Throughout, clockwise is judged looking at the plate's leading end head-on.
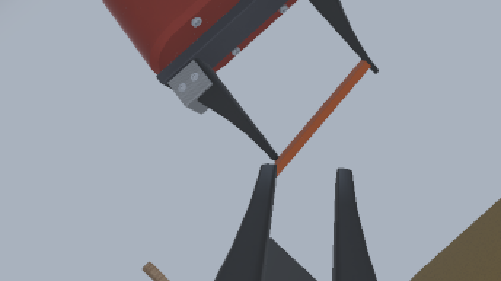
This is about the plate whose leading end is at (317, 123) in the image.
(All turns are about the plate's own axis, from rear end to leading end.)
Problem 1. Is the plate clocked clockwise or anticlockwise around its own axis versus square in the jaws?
Anticlockwise
